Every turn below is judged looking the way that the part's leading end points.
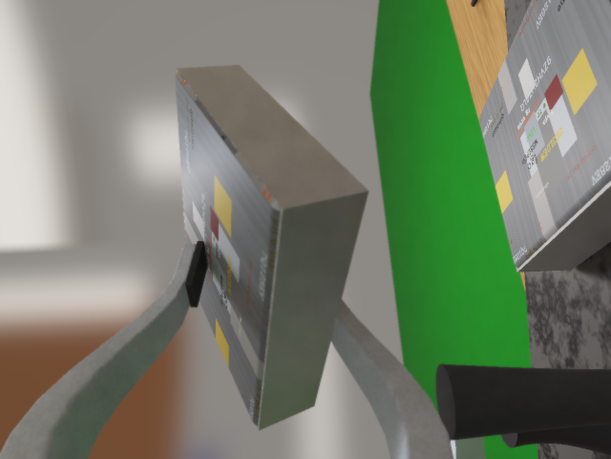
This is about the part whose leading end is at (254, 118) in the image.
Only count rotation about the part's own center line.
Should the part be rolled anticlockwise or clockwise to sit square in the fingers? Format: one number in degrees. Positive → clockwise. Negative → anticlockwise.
-28
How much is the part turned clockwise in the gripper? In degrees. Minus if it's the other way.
28
